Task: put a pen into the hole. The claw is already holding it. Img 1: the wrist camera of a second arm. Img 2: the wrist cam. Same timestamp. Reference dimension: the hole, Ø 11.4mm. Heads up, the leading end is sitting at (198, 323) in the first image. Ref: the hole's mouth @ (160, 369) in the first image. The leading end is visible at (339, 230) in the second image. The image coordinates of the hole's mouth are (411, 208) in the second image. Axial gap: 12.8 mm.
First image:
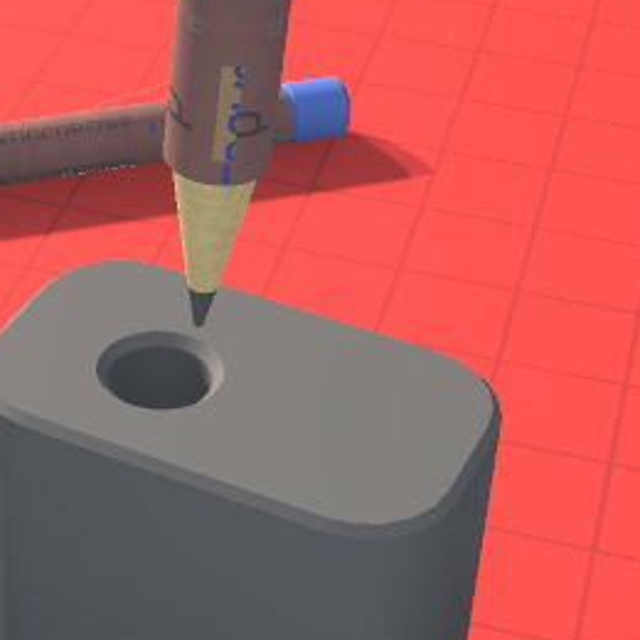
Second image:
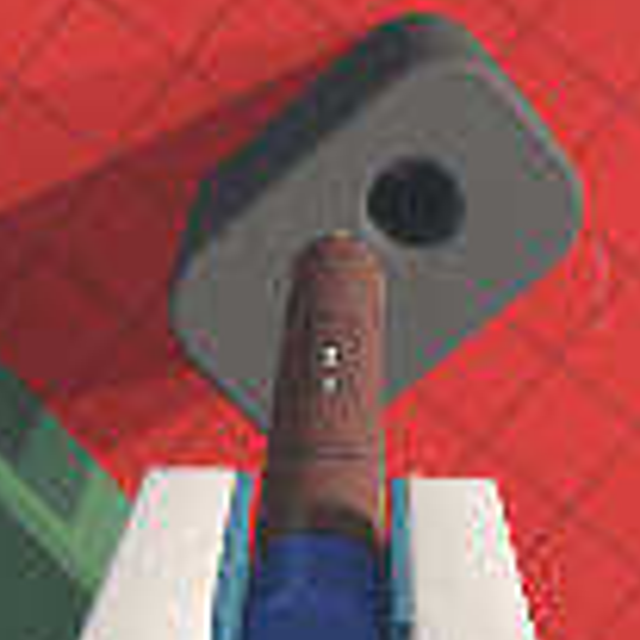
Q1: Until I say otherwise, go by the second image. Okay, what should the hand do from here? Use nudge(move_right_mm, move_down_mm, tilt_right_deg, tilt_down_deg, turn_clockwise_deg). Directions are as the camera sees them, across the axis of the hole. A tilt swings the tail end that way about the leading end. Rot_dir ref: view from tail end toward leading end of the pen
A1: nudge(9.6, 0.1, 2, -2, 0)
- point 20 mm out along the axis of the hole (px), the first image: (164, 214)
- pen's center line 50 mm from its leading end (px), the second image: (330, 368)
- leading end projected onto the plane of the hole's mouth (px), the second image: (337, 207)
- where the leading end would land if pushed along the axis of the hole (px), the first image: (194, 422)

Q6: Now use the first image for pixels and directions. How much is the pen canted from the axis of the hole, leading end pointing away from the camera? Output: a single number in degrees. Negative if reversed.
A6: 1

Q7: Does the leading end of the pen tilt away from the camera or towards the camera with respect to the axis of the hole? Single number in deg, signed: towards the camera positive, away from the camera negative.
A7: -1

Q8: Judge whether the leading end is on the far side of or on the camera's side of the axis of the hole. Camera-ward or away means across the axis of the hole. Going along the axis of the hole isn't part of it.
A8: camera's side

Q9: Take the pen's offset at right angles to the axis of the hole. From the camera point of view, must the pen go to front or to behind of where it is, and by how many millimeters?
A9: To behind, 9 mm
